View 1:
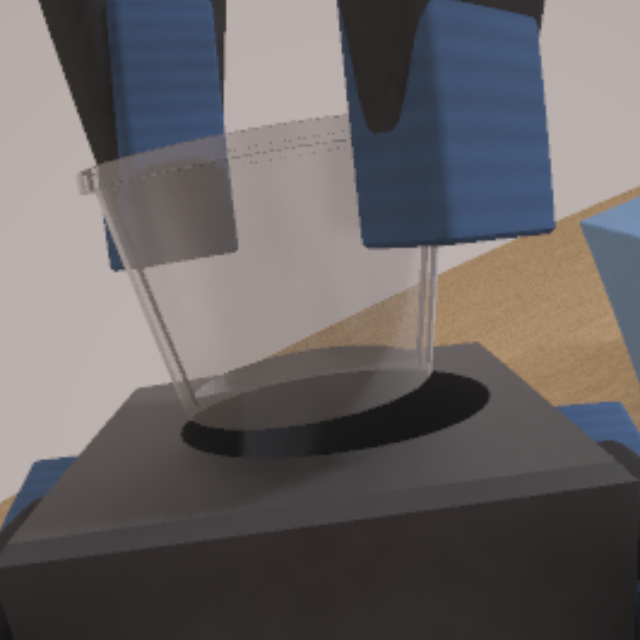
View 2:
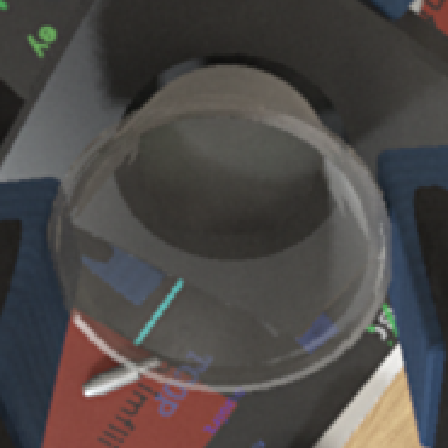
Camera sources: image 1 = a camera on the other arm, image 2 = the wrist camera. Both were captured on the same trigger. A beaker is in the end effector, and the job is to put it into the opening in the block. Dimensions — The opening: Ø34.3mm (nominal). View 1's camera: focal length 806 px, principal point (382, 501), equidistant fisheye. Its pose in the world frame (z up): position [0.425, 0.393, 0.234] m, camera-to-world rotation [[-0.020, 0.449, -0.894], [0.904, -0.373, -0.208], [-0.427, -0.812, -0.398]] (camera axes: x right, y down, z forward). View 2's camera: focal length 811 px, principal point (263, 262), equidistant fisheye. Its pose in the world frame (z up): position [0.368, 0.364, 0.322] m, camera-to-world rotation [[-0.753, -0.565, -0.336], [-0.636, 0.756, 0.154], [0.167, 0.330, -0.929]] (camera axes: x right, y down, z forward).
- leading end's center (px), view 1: (307, 385)
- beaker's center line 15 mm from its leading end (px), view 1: (283, 246)

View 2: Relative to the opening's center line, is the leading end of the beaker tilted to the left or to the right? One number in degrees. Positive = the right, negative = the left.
+1
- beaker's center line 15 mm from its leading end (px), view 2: (223, 211)
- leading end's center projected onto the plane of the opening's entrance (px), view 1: (311, 414)
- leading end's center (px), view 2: (228, 156)
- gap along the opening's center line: 3.2 mm

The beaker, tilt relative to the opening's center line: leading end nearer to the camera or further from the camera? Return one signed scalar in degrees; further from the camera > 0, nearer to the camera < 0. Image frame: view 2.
+3

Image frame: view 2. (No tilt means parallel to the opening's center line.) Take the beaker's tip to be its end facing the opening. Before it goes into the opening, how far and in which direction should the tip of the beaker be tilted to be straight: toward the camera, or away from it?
3° toward the camera
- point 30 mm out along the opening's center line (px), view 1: (299, 132)

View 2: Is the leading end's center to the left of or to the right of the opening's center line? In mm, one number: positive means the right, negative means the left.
-0.4

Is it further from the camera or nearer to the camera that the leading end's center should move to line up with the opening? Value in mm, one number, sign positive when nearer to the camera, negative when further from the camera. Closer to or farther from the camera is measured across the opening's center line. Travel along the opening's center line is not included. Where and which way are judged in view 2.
-3.2

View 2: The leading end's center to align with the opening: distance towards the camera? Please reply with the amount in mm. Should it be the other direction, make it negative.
-3.2
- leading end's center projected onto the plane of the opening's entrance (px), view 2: (229, 144)
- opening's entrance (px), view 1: (334, 406)
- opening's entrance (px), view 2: (231, 164)
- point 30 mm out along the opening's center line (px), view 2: (227, 298)
